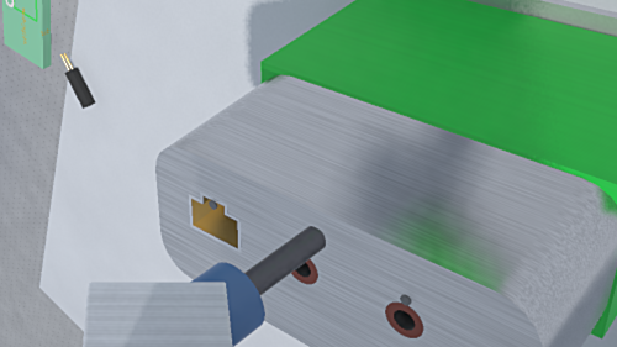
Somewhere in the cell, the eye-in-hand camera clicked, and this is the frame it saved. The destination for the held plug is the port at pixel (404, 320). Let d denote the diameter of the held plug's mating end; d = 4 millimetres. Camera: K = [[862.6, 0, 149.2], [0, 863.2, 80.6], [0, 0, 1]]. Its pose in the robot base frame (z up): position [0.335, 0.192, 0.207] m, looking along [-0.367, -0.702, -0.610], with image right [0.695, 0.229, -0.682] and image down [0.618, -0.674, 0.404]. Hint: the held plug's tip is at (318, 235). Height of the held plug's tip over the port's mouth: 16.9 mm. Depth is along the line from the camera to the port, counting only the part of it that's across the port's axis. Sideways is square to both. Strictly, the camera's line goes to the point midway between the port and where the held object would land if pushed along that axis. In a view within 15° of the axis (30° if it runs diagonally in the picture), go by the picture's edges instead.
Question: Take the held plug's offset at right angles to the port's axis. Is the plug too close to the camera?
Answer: Yes.
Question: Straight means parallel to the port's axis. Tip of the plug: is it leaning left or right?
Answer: Right.
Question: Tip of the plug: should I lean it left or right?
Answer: Left.
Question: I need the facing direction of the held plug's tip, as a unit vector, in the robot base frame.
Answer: [0.09, 0.04, -1.00]
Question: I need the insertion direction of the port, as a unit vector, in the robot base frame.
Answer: [0.00, 0.00, -1.00]
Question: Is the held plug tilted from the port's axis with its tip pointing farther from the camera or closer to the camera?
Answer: closer
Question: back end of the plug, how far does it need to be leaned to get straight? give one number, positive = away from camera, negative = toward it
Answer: -2.7°
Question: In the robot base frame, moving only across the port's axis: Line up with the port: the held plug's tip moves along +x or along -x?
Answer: +x
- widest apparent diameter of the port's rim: 26 px
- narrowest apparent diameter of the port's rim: 15 px
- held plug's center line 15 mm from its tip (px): (251, 284)
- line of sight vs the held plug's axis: 52.9°
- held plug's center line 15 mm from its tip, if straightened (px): (259, 289)
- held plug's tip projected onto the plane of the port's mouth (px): (375, 183)
